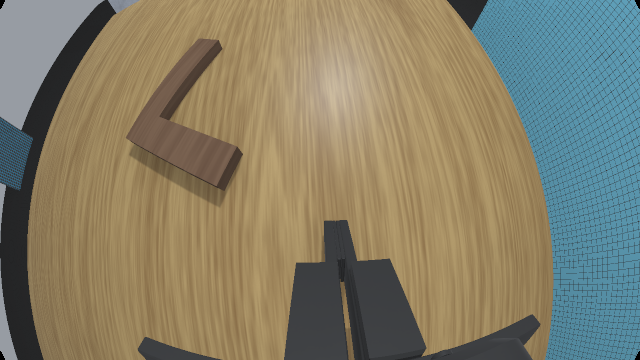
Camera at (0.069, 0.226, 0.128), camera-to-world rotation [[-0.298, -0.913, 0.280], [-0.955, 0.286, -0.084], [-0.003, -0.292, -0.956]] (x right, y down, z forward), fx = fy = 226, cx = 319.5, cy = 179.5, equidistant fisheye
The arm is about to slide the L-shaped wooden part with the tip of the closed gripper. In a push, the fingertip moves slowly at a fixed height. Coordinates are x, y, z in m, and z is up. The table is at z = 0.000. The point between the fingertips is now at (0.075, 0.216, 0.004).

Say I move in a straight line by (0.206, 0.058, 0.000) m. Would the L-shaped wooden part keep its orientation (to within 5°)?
No.
